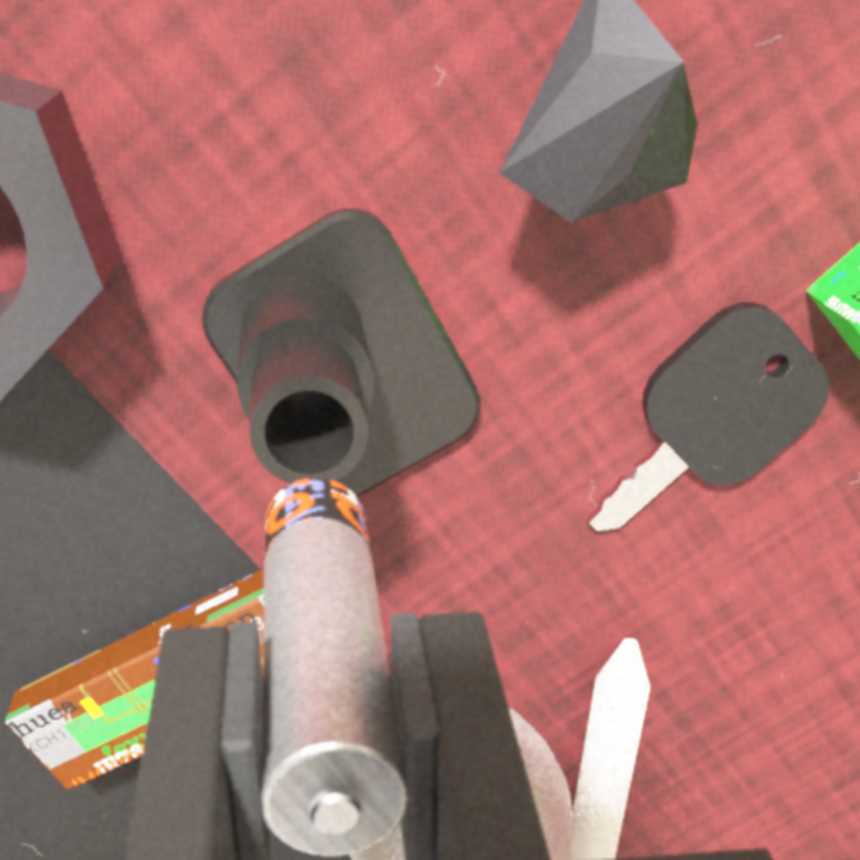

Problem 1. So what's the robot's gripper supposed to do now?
It's lined up and straight, so push it straight in.

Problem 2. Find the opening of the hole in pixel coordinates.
(309, 433)

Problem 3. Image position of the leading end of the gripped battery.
(315, 522)

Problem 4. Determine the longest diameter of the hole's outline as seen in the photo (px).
90 px

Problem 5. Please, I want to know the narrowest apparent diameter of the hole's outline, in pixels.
83 px

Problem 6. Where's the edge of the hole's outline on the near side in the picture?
(306, 390)

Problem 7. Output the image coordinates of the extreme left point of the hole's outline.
(264, 435)

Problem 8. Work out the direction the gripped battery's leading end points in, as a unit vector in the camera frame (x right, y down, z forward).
[-0.10, -0.52, 0.85]

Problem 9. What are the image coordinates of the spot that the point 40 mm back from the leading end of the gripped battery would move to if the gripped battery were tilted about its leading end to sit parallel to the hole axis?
(332, 768)

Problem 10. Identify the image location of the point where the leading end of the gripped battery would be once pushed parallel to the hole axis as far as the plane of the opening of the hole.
(309, 434)
